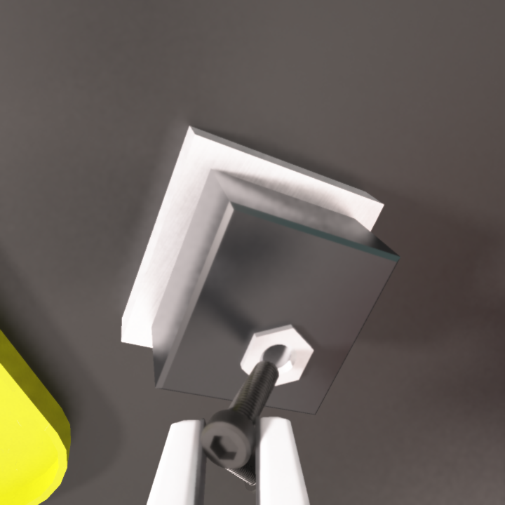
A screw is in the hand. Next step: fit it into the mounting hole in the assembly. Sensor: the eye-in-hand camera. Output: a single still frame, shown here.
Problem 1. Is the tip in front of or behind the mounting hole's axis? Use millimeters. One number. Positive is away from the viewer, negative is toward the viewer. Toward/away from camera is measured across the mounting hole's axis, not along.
-2.8
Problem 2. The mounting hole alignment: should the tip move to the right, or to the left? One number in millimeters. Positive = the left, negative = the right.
-3.6
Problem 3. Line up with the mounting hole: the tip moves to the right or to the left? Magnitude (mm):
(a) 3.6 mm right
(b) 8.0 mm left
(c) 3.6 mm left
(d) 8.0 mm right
a
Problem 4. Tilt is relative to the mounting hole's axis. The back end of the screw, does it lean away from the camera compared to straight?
No
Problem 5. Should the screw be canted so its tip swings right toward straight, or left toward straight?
Left
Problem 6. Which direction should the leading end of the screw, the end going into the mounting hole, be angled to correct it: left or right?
left
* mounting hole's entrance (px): (278, 359)
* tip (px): (266, 372)
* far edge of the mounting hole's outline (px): (282, 369)
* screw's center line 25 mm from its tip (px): (227, 441)
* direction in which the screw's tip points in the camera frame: [0.30, -0.25, 0.92]
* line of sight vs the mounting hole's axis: 40.4°
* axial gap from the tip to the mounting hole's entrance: 5.7 mm
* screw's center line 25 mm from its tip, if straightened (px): (301, 461)
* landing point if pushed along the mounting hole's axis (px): (260, 356)
